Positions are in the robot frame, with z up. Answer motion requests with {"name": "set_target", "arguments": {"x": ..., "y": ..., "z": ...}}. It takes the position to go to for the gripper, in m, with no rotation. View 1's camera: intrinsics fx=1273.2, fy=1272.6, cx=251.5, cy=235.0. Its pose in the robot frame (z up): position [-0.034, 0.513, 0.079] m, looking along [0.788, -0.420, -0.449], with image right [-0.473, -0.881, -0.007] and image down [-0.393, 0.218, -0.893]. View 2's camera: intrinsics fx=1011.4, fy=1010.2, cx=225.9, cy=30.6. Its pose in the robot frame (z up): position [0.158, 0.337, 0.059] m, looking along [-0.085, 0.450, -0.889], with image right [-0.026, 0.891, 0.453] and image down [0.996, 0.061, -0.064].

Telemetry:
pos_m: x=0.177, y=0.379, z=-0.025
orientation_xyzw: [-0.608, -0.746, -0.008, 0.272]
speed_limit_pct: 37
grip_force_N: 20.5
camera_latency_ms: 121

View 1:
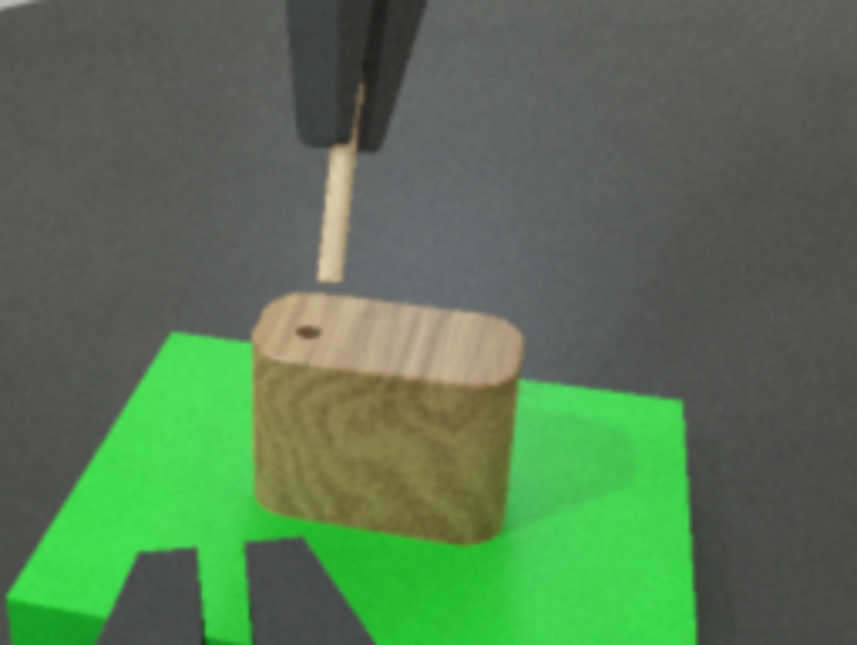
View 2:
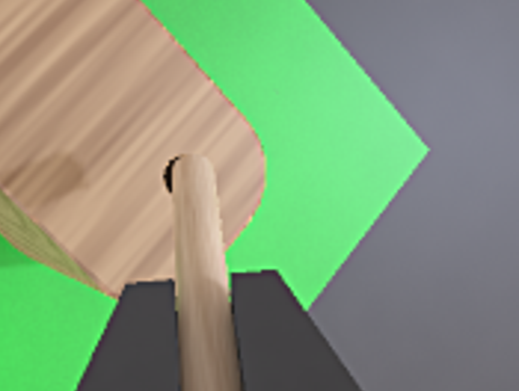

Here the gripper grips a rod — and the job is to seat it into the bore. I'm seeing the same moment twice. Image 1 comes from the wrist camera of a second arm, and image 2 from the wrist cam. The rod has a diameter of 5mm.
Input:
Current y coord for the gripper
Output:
0.379 m
